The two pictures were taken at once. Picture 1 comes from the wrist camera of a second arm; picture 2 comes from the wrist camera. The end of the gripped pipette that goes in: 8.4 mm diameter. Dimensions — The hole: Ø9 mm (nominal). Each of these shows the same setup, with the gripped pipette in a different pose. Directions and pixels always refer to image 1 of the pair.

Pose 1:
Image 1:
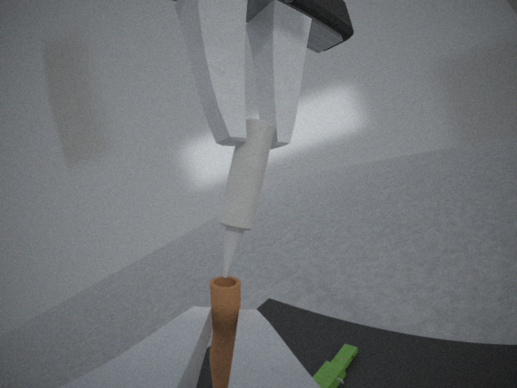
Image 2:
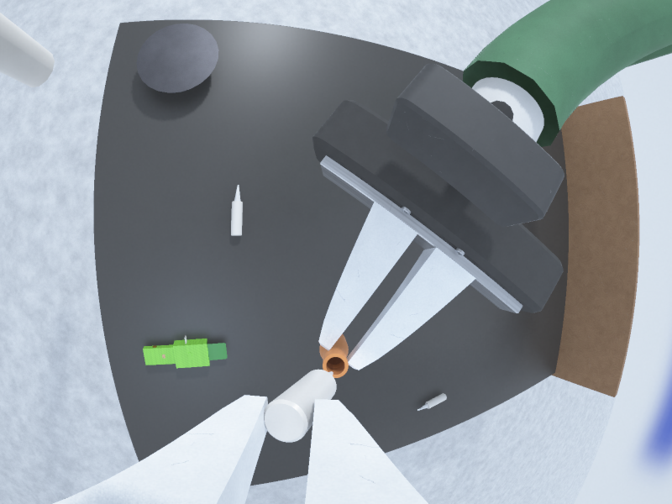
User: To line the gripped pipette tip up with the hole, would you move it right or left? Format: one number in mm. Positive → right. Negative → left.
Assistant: 0

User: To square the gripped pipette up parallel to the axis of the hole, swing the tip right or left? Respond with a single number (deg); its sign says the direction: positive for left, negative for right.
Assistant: -12

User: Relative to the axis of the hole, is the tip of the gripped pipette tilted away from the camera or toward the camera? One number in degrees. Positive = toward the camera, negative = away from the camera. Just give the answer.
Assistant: 6
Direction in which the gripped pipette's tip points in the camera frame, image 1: [-0.21, 0.98, -0.02]

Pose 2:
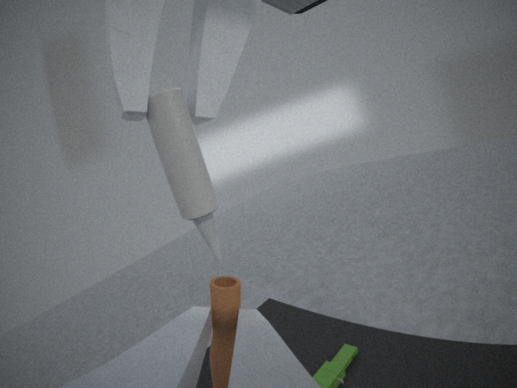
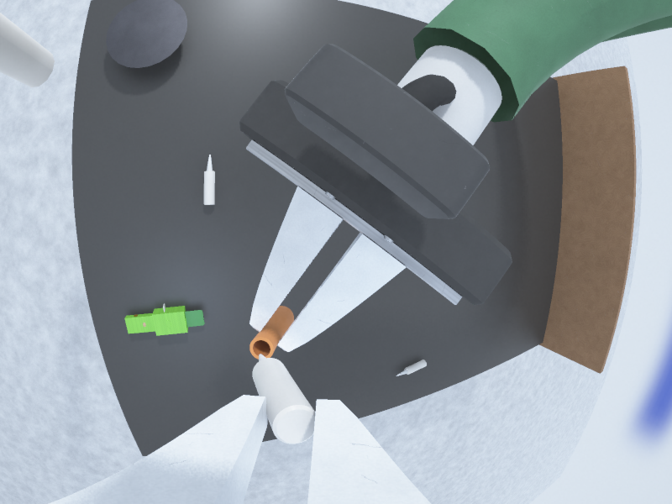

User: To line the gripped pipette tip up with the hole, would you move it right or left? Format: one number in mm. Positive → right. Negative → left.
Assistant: 1

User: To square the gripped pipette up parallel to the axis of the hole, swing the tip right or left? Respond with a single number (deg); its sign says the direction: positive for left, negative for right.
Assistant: 19

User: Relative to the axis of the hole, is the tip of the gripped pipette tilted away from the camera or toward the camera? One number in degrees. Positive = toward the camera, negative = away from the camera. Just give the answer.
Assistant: -10
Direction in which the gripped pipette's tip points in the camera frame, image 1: [0.27, 0.91, 0.30]

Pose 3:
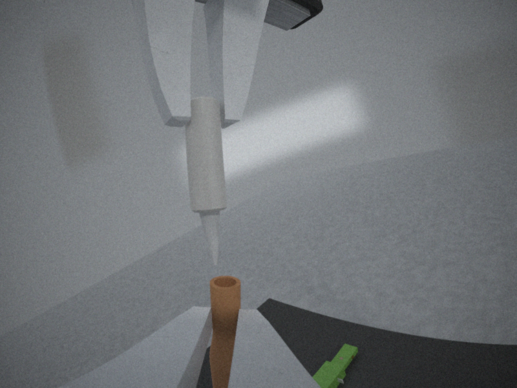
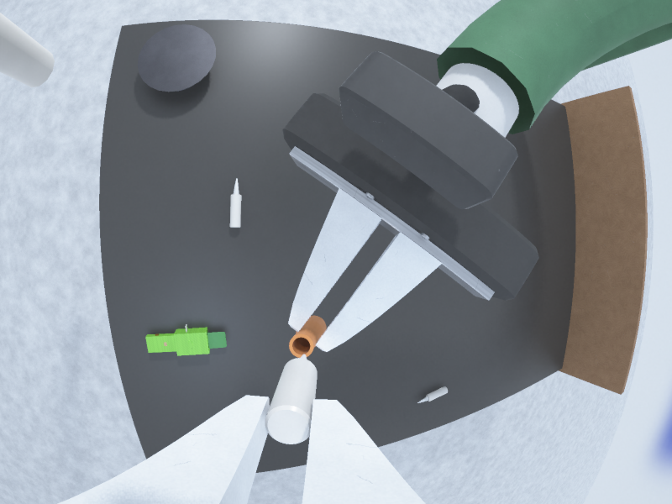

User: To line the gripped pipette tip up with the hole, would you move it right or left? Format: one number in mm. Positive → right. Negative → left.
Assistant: 4

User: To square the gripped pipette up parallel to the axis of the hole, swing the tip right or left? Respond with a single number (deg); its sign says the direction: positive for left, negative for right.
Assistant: 6

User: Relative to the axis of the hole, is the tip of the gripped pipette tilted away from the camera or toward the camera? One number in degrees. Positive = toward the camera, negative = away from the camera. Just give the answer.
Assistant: 5
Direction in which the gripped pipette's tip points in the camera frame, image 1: [0.09, 1.00, 0.03]
